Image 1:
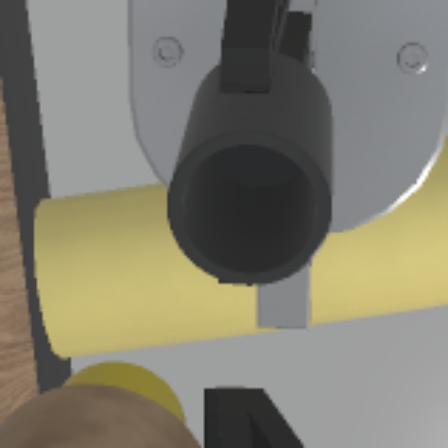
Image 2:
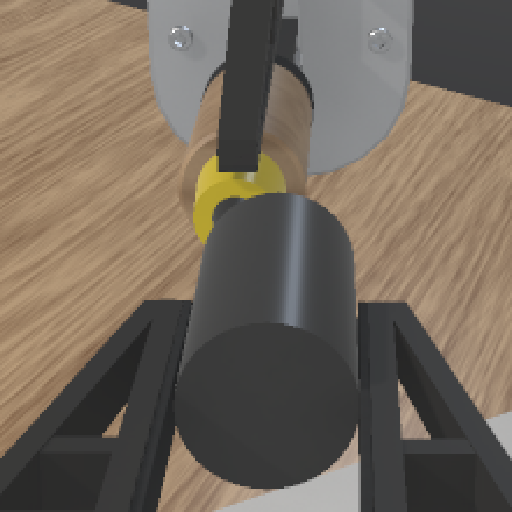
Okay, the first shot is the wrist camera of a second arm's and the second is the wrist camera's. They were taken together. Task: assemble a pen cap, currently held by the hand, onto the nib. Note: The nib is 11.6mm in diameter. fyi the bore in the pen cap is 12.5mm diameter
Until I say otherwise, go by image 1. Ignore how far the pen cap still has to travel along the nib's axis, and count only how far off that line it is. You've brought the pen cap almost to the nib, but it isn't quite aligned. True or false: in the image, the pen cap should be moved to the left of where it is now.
True
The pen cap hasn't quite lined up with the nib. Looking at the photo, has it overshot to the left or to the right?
It has overshot to the right.
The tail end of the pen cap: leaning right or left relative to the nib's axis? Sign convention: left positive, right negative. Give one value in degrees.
1
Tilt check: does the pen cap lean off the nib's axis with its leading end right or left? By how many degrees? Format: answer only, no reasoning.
right, 1°
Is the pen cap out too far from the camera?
No
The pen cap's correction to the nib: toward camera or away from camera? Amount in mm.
Away from camera, 8.3 mm.
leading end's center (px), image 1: x=248, y=209
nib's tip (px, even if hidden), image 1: x=129, y=386
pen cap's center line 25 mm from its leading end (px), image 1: x=260, y=129
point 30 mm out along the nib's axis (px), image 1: x=169, y=254
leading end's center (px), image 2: x=278, y=262
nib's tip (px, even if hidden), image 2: x=231, y=240
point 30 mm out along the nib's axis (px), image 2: x=207, y=358
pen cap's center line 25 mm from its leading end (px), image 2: x=268, y=385
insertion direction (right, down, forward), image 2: [-0.02, -0.26, 0.97]
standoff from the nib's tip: 24.6 mm
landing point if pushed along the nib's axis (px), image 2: x=288, y=178
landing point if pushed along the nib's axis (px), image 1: x=228, y=312
